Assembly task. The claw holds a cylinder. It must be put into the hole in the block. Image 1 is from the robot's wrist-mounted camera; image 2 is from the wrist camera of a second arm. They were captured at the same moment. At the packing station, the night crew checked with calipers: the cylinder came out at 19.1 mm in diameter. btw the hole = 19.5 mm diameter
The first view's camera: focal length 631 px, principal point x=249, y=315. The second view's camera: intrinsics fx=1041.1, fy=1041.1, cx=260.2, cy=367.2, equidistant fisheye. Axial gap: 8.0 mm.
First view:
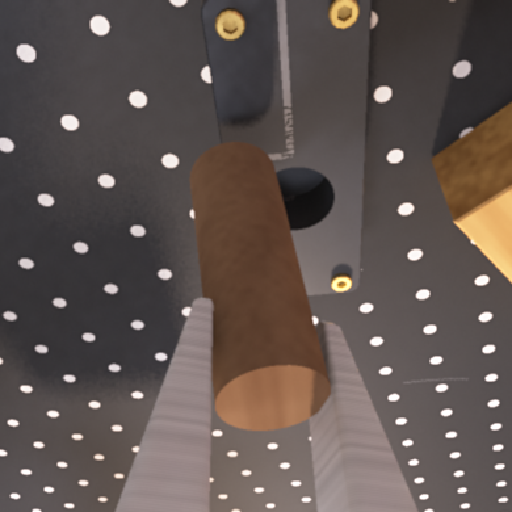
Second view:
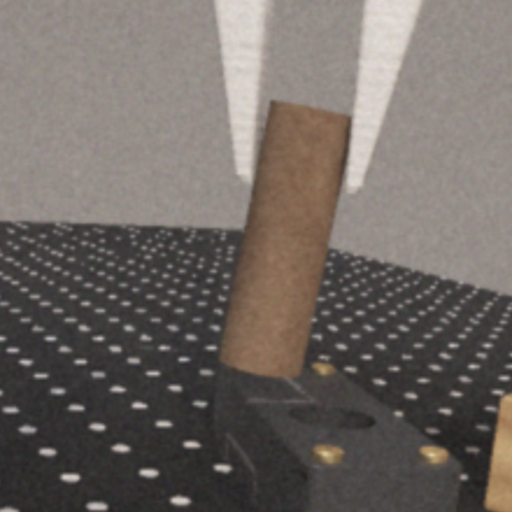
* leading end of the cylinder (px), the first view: x=232, y=178
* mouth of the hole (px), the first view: x=295, y=200
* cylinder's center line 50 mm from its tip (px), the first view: x=265, y=357
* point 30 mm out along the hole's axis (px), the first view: x=304, y=287
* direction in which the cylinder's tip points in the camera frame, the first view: [-0.13, -0.76, 0.64]
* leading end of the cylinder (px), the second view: x=259, y=365
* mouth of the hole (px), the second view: x=332, y=417
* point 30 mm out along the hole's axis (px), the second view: x=347, y=282
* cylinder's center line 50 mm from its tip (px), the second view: x=305, y=147
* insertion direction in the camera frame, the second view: [-0.09, 0.97, 0.21]
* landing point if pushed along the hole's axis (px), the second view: x=256, y=399
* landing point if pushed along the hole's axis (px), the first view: x=232, y=157
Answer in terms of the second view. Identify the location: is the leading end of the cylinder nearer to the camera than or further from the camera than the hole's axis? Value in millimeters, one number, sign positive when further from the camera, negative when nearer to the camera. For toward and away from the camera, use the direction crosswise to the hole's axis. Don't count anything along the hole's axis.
9
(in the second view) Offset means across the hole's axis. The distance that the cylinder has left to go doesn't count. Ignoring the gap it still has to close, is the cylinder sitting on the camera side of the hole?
No
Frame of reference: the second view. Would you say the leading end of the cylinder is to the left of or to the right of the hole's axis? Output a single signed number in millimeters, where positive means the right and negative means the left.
-17
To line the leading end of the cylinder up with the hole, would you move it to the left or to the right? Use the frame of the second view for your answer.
right
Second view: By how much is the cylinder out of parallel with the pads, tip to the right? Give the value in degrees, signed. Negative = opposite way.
-6
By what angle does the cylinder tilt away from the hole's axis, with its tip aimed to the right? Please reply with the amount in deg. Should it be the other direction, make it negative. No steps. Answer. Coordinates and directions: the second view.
-6
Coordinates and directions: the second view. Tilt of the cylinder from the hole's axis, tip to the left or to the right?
left
